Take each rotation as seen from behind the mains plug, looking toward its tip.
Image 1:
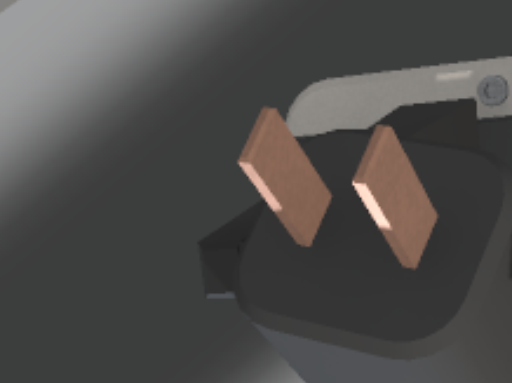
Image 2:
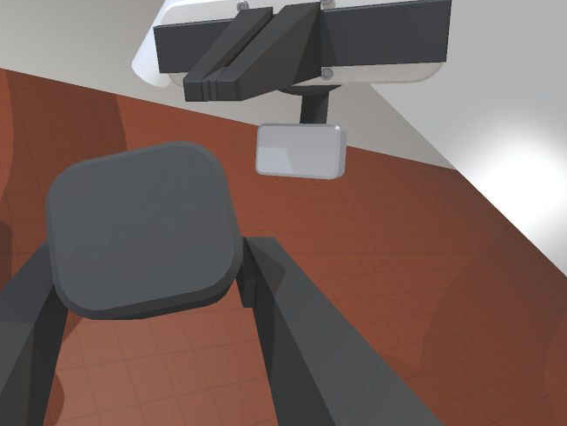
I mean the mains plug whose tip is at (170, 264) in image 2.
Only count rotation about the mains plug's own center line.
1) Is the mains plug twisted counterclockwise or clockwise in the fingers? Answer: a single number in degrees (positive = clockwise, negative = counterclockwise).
-11

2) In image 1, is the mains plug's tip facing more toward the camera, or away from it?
toward
